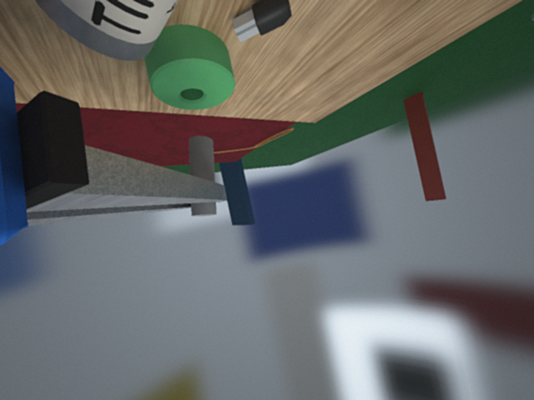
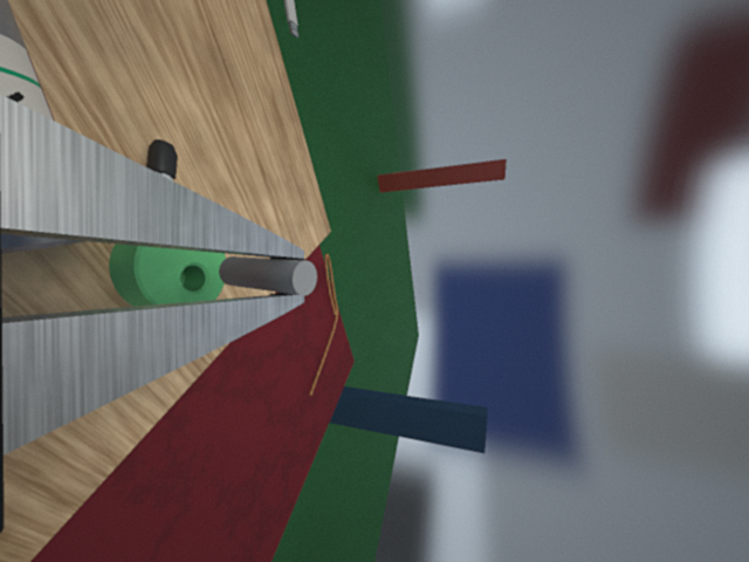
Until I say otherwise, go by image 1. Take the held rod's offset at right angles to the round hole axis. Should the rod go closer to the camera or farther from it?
Farther
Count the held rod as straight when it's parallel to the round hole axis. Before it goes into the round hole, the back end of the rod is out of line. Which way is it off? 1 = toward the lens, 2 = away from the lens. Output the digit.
1
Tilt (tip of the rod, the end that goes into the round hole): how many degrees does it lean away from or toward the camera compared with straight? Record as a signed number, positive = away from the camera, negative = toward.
5°
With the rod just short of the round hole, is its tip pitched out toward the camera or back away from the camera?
Back away from the camera
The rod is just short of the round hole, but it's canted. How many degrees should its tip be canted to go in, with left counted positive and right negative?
+9°
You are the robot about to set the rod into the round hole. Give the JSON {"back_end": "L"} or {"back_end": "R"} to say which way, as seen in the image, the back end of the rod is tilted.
{"back_end": "L"}
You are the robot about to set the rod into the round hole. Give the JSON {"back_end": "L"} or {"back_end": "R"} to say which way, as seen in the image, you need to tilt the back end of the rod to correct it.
{"back_end": "R"}
